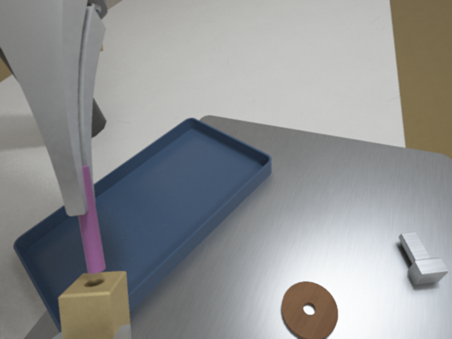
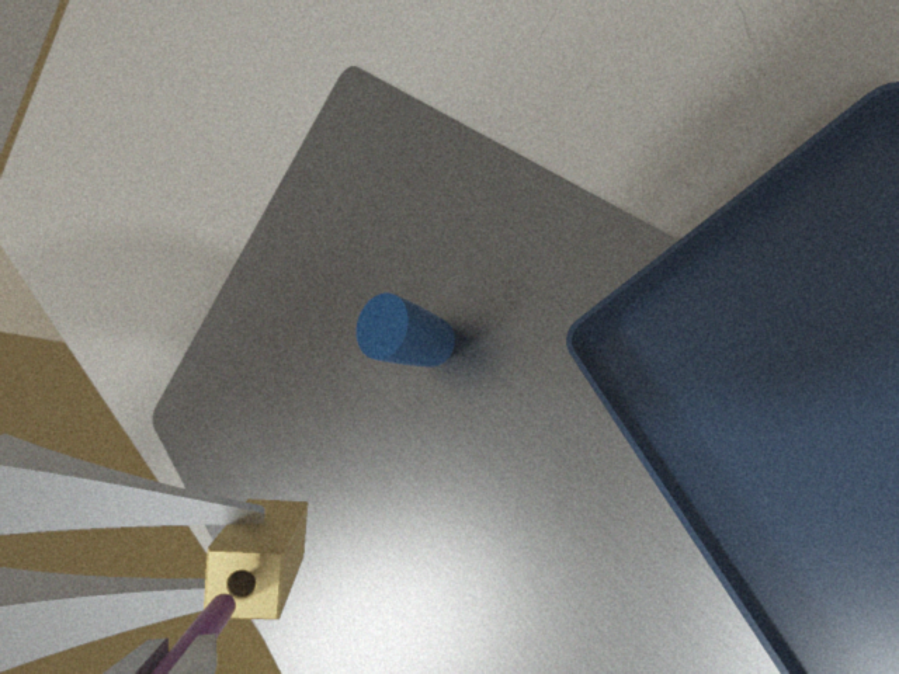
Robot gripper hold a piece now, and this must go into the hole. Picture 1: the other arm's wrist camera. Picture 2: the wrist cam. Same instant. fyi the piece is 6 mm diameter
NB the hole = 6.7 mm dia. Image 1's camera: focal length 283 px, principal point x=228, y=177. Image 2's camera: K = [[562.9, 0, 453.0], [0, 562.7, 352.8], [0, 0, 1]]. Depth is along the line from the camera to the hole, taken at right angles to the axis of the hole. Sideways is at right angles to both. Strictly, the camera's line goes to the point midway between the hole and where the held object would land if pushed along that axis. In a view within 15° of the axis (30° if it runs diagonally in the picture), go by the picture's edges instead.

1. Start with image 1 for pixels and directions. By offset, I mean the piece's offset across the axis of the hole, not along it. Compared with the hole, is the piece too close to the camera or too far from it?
Too close

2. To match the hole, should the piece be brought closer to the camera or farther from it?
Farther

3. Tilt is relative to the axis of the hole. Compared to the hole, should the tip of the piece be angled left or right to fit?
Left.

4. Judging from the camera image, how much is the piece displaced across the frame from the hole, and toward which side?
1.4 mm toward the right

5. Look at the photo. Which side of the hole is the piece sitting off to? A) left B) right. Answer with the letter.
B

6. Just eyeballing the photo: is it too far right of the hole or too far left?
It's too far right.
